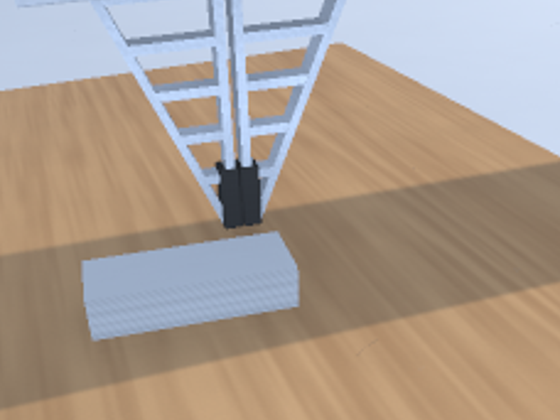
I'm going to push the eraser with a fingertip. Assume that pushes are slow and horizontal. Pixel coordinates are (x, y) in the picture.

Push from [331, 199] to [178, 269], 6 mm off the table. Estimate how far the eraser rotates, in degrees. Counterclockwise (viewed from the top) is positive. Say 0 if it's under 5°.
0
